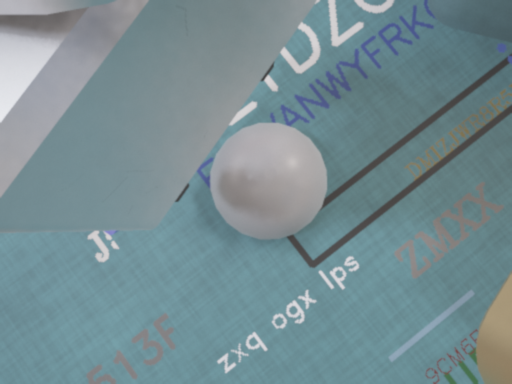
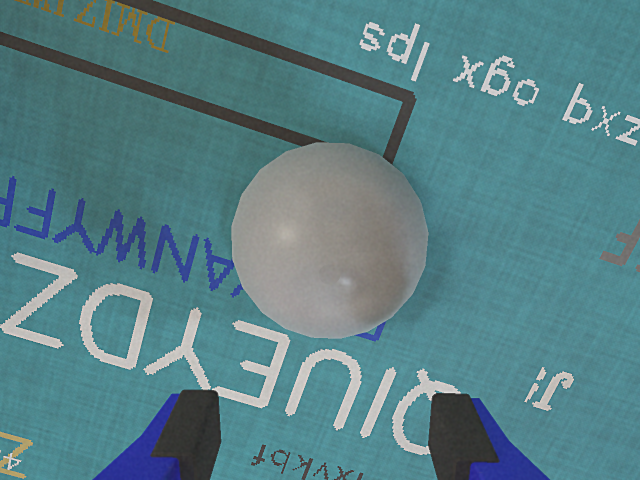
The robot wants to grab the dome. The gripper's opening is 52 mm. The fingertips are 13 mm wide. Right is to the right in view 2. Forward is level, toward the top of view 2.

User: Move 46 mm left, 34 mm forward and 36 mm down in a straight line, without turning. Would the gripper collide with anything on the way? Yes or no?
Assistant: Yes
